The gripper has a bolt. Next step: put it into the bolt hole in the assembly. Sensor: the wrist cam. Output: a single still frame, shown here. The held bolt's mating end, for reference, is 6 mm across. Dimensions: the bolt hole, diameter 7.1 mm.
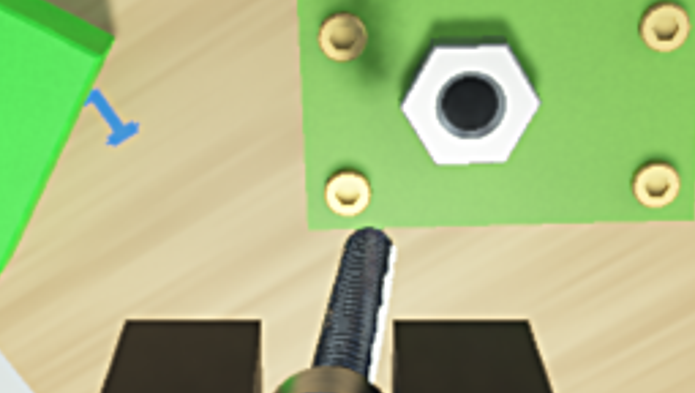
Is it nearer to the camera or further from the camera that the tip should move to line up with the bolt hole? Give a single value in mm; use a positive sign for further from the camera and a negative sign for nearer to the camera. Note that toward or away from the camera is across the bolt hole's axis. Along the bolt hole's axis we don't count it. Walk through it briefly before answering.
Tip at (369, 249), bolt hole at (470, 106)
Gap along the axis ≈ 20.7 mm
Pushed straight in, it lands at (369, 188)
Its miss has a component of 68.5 px further from the camera
Scale that way ≈ 7.63 px/mm
Offset = 68.5 / 7.63 = 9.0 mm
So: -9.0
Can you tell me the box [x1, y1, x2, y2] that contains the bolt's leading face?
[344, 226, 395, 272]
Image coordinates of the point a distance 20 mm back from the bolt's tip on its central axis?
(351, 330)
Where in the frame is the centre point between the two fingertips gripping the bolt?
(326, 384)
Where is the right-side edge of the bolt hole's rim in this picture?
(499, 102)
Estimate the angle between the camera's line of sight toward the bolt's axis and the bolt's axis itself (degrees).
24
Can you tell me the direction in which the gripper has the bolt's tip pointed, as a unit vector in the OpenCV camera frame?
[0.12, -0.39, 0.92]
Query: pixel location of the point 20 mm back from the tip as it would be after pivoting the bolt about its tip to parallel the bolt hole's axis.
(370, 326)
